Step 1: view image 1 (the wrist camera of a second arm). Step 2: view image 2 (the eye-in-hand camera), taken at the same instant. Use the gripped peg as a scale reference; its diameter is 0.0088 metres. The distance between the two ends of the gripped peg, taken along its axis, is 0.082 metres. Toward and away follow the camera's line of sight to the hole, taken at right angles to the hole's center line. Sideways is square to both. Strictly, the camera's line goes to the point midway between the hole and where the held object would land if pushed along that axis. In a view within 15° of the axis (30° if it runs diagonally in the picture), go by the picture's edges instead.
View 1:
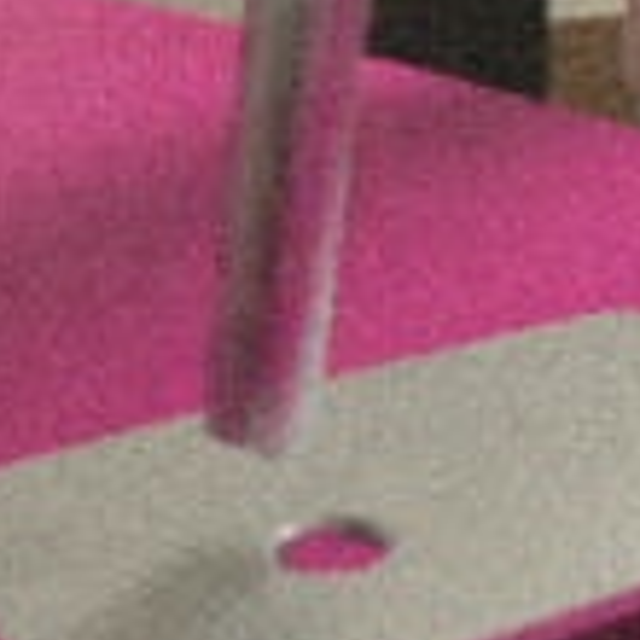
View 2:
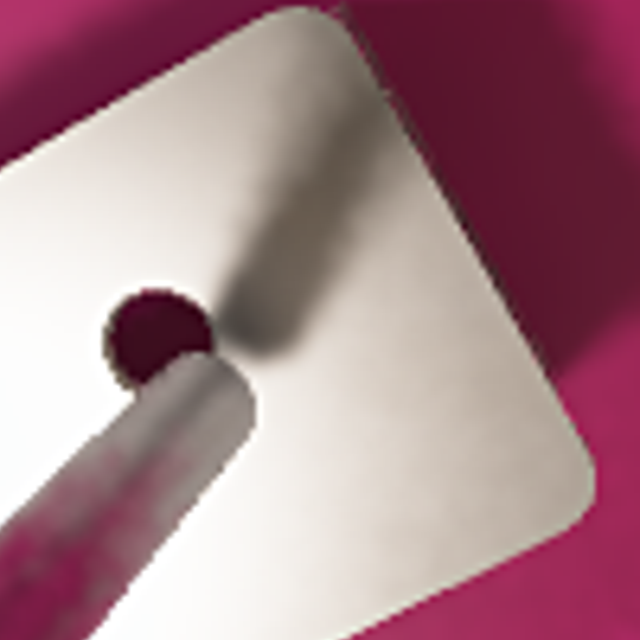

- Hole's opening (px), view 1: [330, 543]
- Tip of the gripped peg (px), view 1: [257, 442]
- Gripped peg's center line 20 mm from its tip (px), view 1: [284, 187]
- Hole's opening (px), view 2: [160, 346]
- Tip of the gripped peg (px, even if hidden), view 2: [207, 402]
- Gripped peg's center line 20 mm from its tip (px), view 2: [123, 494]
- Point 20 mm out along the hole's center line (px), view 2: [112, 429]
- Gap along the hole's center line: 7.9 mm
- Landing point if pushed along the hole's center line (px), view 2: [221, 370]
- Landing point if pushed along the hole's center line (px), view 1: [264, 536]
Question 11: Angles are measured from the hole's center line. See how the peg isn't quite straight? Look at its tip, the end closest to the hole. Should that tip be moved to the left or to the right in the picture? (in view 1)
Right
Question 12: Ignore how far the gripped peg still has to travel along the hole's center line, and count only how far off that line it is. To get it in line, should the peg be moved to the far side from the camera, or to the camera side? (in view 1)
To the camera side, 2.1 mm.
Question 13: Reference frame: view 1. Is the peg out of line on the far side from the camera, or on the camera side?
On the far side from the camera, 2.1 mm.
